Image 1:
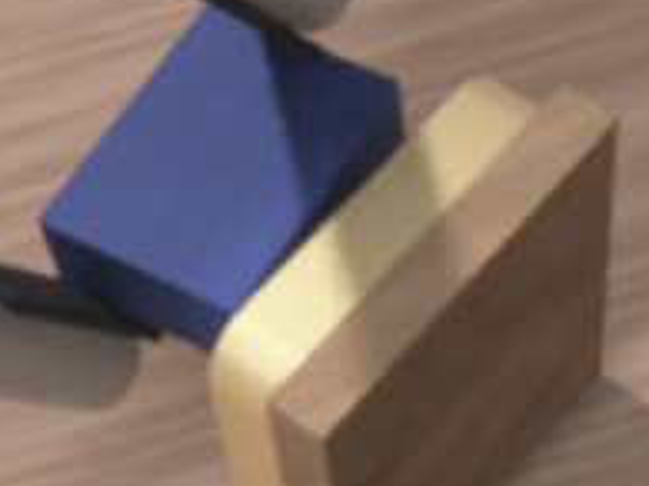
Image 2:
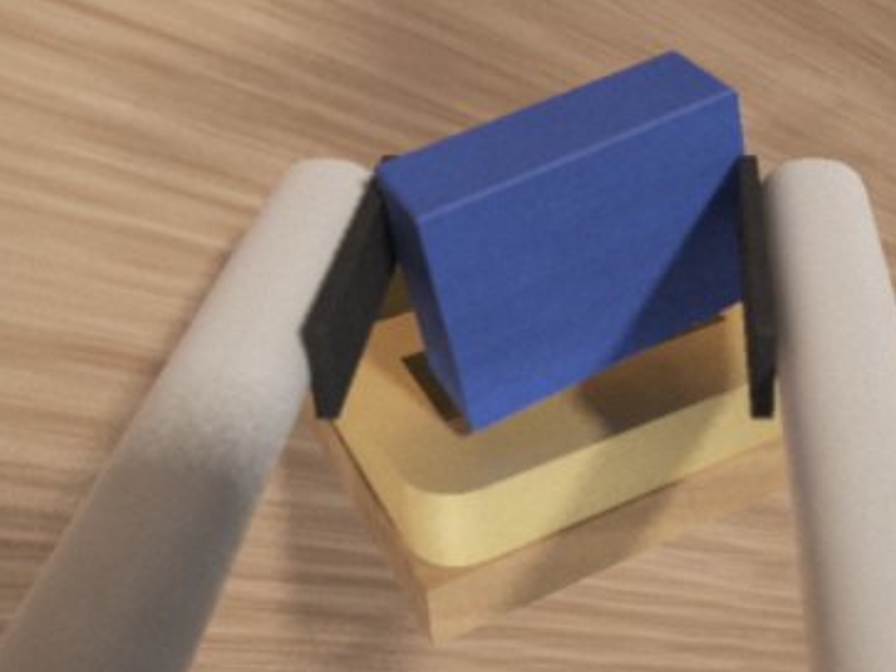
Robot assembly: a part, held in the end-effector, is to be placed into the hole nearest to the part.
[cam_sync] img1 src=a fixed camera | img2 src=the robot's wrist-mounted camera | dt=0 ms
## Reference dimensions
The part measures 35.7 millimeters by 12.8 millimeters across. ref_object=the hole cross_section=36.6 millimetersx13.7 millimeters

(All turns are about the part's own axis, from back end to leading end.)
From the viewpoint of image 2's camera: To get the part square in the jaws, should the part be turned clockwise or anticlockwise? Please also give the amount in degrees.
clockwise, 31 degrees
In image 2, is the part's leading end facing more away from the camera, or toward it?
away
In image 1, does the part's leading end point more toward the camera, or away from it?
toward
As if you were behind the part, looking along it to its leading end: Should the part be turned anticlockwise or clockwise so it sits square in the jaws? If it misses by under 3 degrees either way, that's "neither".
clockwise
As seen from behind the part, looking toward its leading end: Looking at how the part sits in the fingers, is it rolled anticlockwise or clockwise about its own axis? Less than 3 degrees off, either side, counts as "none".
anticlockwise
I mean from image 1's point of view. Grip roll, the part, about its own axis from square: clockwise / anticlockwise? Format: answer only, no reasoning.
clockwise
